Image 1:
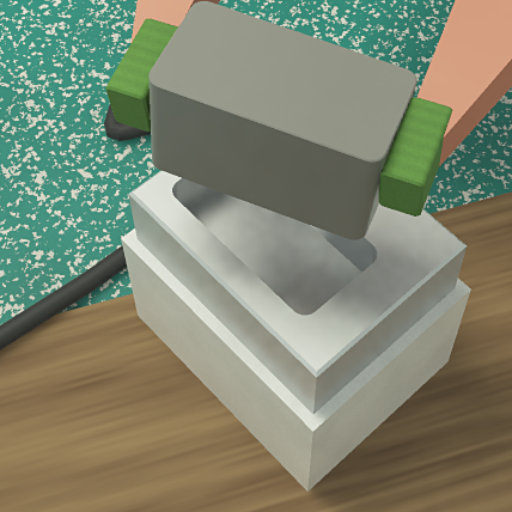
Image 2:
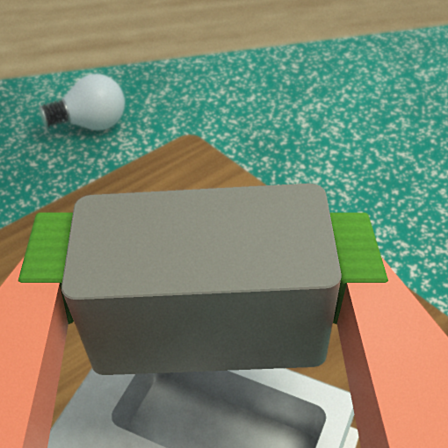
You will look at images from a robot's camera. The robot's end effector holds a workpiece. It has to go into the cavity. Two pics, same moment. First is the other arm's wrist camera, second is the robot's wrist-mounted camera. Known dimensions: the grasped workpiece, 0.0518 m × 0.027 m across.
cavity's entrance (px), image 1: (273, 221)
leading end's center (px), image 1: (275, 160)
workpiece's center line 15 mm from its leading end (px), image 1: (279, 119)
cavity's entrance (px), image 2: (218, 415)
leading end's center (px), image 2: (207, 319)
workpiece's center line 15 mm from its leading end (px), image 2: (203, 280)
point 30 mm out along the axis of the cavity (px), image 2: (218, 351)
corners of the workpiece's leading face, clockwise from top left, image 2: (100, 278), (313, 268), (328, 367), (90, 376)
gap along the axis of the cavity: 35.3 mm
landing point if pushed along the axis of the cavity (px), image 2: (208, 398)
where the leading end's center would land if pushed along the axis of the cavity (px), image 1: (274, 240)
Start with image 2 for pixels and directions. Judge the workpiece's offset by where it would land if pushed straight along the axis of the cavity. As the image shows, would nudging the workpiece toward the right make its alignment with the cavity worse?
No
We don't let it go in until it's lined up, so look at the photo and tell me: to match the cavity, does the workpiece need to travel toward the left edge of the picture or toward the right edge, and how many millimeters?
Toward the right edge, 2.6 mm
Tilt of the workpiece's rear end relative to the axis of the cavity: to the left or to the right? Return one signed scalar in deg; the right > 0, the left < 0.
-3
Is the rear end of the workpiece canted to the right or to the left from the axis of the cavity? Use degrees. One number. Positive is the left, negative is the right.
3
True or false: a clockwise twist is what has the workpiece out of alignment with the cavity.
False
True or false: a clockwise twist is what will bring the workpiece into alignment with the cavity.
True
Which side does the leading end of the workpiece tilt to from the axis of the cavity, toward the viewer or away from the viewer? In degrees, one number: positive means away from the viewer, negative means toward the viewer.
3
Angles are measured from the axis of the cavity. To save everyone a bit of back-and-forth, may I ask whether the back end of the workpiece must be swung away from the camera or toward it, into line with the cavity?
Away
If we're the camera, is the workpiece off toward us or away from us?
away from us
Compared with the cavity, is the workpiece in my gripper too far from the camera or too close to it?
It's too far from the camera.
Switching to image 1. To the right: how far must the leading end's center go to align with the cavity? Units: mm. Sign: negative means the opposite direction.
-0.4
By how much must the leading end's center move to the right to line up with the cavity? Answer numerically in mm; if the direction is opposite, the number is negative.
-0.4
